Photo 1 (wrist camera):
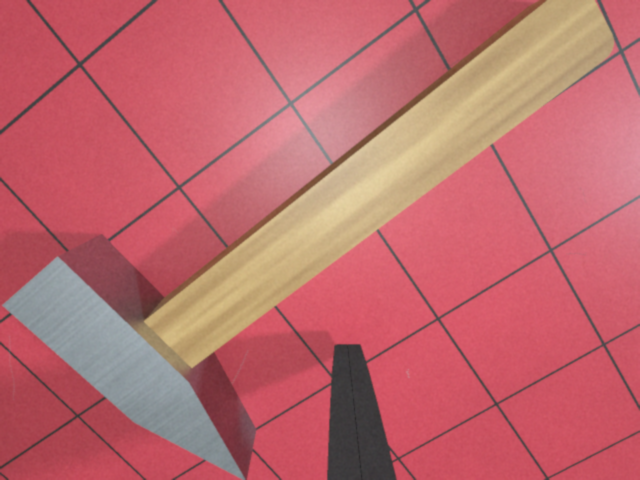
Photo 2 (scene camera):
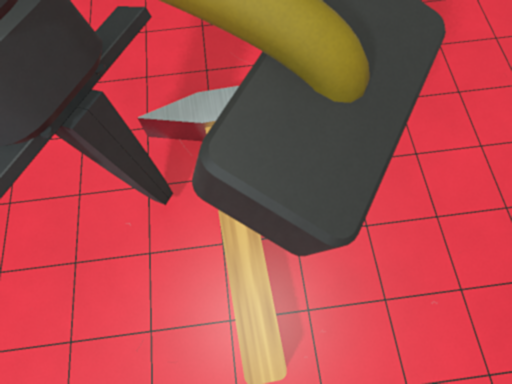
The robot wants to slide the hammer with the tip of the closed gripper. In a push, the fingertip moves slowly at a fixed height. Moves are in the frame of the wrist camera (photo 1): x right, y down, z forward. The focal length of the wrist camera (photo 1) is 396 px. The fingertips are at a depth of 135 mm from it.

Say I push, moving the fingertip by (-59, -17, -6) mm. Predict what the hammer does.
It slides, and turns counterclockwise by about 20° (seen from above).

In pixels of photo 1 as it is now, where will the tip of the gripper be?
(168, 305)

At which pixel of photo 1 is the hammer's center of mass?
(161, 334)

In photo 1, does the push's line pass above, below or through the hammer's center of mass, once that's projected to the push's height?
Above it

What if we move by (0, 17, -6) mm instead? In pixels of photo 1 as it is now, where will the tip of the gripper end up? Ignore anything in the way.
(347, 407)
